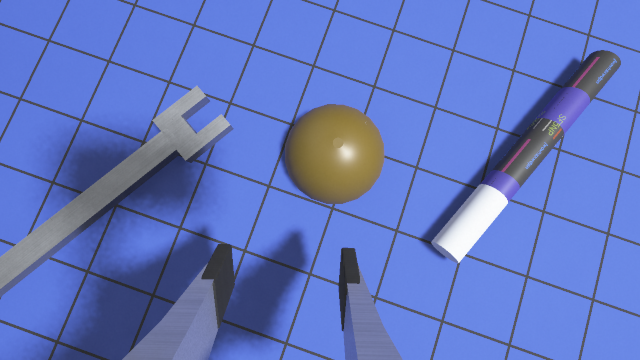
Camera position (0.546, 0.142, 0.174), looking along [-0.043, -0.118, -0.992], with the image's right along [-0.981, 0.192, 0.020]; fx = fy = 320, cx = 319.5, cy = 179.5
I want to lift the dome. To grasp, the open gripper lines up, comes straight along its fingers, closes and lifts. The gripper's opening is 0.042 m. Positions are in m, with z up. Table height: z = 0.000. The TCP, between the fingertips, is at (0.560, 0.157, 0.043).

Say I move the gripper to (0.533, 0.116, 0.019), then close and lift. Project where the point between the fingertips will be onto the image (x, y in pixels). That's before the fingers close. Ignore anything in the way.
(330, 163)

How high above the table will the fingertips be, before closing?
0.019 m

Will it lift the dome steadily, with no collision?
No.

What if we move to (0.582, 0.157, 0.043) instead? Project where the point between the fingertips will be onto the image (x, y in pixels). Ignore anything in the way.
(231, 277)

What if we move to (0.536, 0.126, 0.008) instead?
(327, 187)
